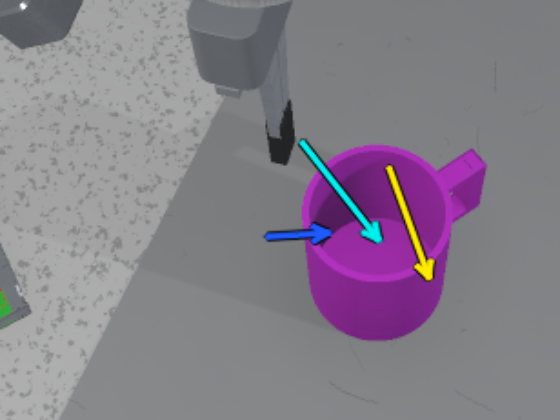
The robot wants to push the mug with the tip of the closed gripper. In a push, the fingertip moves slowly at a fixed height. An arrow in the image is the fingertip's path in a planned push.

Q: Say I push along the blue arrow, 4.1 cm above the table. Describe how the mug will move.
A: It slides along with almost no turn.
